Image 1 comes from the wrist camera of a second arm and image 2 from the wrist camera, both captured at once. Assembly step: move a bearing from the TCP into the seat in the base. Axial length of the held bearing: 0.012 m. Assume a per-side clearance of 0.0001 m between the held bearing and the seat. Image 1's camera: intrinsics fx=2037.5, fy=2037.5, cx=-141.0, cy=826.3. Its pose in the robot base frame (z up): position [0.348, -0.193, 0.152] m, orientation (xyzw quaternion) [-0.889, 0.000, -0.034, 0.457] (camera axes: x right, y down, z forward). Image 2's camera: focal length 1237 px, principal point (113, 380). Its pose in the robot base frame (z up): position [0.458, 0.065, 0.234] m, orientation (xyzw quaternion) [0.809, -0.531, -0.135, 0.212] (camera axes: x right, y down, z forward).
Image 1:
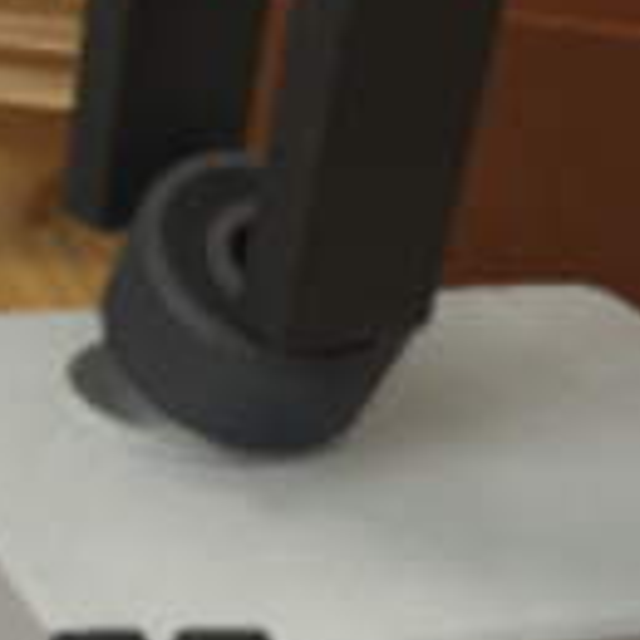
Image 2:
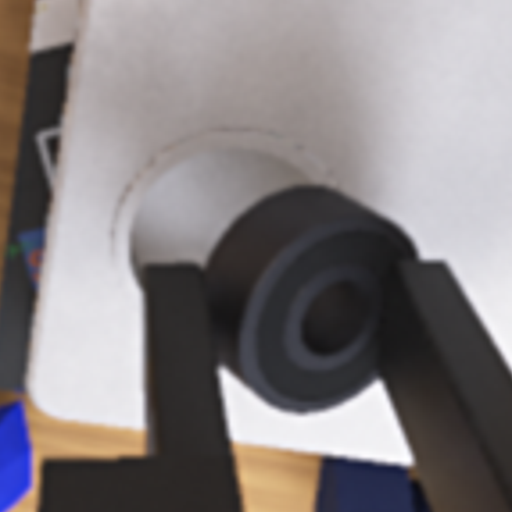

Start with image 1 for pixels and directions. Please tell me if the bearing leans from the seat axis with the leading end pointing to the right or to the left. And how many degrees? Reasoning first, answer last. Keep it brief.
Leading end at (236, 341)
10 mm back along its center line: (274, 273)
If it were straight, that would be at (252, 249)
The difference has a component of 25.1 px to the right
At about 9.85 px/mm, that's 25.1 / 9.85 = 2.5 mm
Its rear end leans asin(2.5 / 10) = 14° that way, so its leading end points to the left
So: 14 deg left
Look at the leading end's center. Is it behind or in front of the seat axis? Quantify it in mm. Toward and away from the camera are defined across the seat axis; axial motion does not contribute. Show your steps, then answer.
Image 1: leading end at (236, 341), seat at (204, 384)
Image 2: leading end at (286, 284), seat at (231, 246)
Let g be the gap along the axis, d the offset away from image 1's camera, and s the offset to the right in image 1
s ≈ 2.6 mm
In image 1 it looks 4.9 mm out along the axis: 0.92 g + 0.38 d = 4.9
In image 2 it looks 7.3 mm out along the axis: 0.4 g - 0.72 d - 0.57 s = 7.3
Solving: g = 8.4 mm, d = -7.5 mm
So: 7.5 mm in front
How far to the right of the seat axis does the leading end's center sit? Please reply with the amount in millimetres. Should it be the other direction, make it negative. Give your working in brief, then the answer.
Leading end at (236, 341), seat at (204, 384)
Gap along the axis ≈ 8.4 mm
Pushed straight in, it lands at (223, 414)
Its miss has a component of 23.5 px to the right
Scale that way ≈ 9.17 px/mm
Offset = 23.5 / 9.17 = 2.6 mm
So: 2.6
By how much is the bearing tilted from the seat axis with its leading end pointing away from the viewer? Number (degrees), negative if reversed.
22
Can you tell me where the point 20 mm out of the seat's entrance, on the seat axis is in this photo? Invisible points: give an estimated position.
(234, 207)
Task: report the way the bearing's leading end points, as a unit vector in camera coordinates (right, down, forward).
[-0.23, 0.49, 0.84]
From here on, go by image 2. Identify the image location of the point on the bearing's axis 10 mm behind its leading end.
(326, 312)
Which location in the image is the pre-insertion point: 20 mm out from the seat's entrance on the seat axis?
(244, 304)
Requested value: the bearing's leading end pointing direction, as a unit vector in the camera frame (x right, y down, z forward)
[-0.45, -0.45, 0.78]
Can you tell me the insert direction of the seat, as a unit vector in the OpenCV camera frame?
[-0.01, -0.49, 0.87]
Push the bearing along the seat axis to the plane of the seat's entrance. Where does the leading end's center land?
(279, 261)
